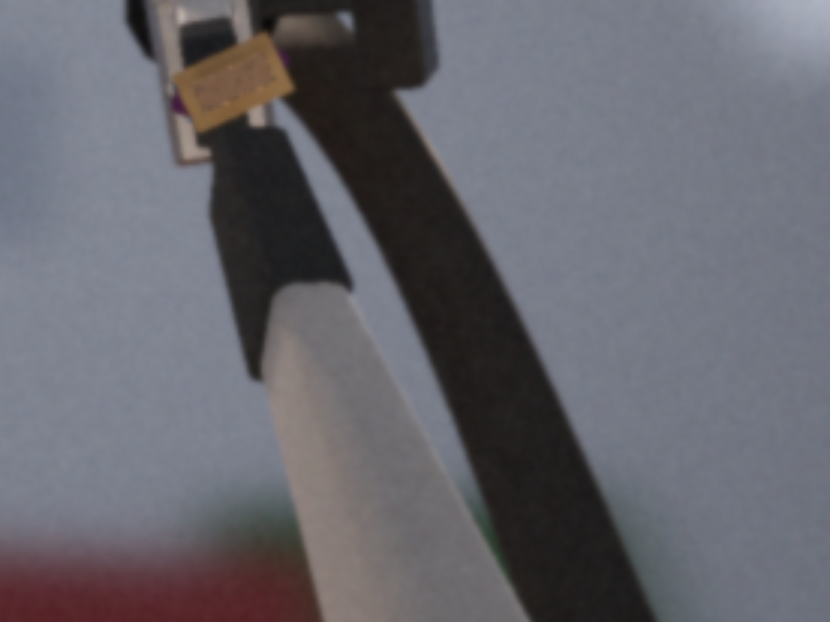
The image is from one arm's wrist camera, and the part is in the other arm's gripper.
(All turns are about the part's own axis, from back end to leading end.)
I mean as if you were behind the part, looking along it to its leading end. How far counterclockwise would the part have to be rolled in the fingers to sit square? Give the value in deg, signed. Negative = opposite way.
+16.3

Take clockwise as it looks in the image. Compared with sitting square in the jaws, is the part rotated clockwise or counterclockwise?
counterclockwise
